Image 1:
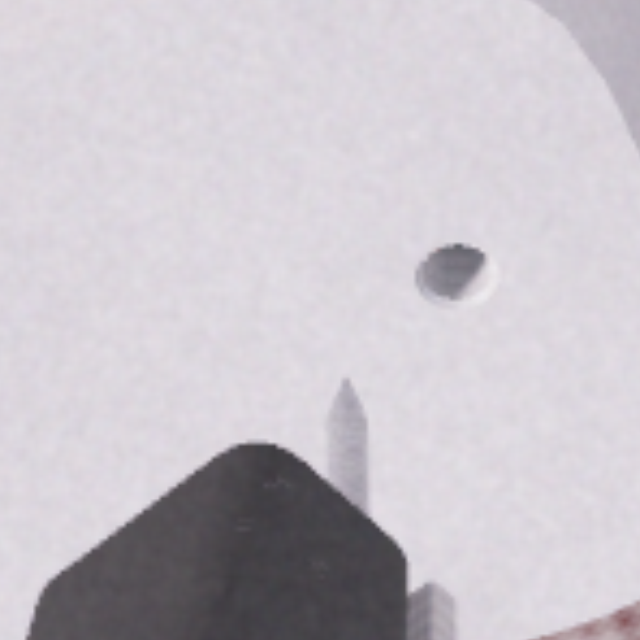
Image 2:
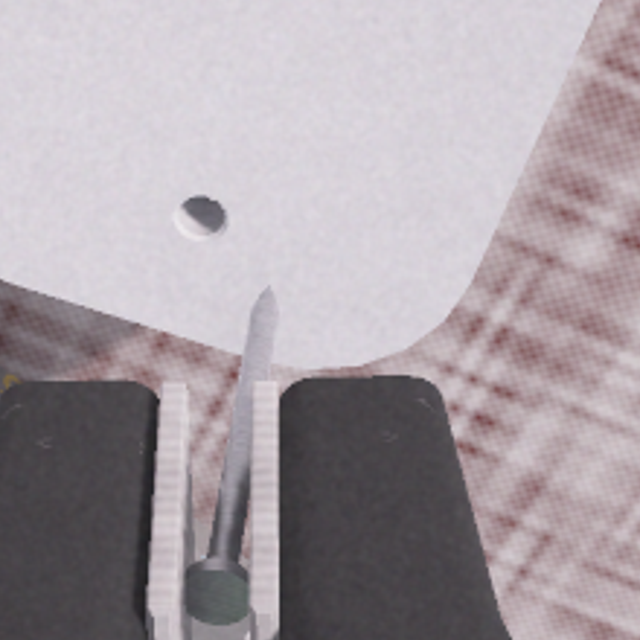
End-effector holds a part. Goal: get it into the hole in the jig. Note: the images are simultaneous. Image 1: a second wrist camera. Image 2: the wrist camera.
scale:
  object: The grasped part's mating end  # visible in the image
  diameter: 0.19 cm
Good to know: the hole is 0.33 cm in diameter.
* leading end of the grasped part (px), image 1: (345,379)
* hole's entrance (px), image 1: (457,276)
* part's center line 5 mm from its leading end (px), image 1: (347,455)
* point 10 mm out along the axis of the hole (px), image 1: (465,417)
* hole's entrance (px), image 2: (201,218)
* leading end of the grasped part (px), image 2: (269,286)
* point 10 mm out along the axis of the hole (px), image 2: (183,298)
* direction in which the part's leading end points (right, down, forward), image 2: [0.07, -0.55, 0.83]
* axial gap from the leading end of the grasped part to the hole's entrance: 11 mm
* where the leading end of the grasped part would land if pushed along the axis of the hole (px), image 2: (283,199)
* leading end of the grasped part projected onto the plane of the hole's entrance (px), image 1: (343,225)

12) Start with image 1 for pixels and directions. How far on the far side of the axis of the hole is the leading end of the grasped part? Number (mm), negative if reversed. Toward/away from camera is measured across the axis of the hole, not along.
-3

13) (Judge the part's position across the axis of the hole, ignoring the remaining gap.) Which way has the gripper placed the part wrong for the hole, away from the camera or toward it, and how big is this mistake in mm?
Toward the camera, 3 mm.

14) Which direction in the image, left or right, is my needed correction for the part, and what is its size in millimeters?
Right, 5 mm

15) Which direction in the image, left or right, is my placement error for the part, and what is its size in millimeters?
Left, 5 mm

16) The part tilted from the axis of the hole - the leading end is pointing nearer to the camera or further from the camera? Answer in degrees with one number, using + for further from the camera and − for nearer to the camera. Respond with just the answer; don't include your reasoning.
0

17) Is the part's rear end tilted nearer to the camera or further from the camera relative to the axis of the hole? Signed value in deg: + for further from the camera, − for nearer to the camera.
0
